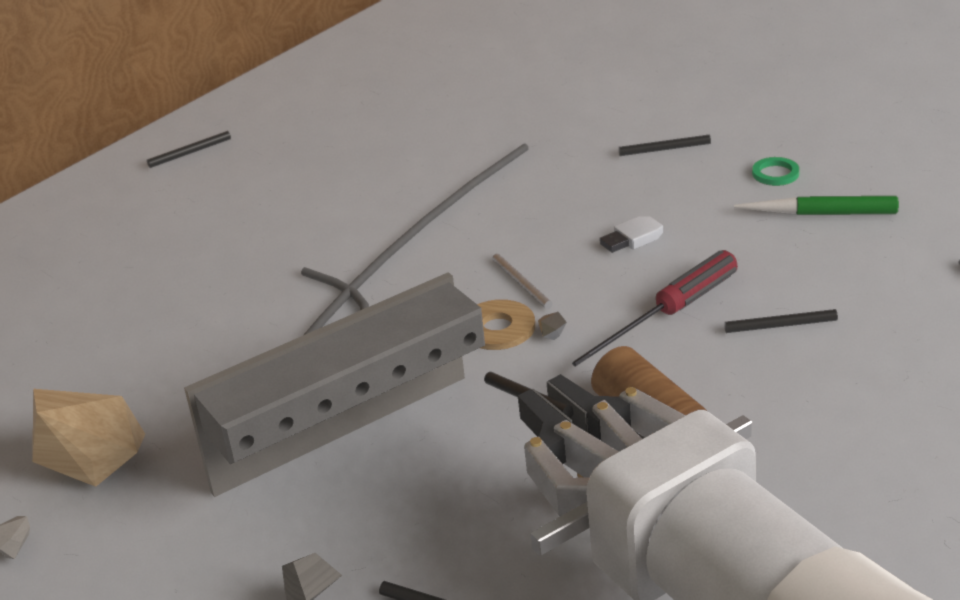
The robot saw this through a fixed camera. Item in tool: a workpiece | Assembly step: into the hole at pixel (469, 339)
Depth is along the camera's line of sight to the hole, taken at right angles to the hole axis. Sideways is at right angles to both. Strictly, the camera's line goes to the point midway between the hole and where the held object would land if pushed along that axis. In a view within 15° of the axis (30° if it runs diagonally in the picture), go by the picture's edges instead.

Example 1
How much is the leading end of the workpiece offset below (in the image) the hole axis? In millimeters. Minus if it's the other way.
+8
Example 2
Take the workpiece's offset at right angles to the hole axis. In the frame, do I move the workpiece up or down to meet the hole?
up
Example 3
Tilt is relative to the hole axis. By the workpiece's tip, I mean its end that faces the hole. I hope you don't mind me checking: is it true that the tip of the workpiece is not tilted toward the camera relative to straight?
Yes
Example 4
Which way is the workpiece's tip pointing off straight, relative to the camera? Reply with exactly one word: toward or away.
away
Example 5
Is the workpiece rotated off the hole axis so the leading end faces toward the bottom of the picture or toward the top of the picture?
Down
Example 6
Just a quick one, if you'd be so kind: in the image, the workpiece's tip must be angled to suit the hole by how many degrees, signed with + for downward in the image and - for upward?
-11°
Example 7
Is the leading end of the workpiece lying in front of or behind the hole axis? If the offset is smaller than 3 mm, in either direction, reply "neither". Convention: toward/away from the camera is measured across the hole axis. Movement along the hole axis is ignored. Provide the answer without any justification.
In front
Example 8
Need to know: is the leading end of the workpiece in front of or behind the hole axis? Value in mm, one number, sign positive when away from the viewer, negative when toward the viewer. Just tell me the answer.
-4
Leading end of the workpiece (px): [489, 377]
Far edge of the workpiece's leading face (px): [493, 381]
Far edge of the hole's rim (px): [473, 342]
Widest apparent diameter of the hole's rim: 16 px
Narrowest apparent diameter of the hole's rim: 11 px
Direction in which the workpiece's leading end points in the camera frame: [-0.58, -0.21, 0.79]
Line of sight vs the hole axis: 45°
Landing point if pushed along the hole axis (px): [454, 347]
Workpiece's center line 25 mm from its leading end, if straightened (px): [521, 405]
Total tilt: 14°
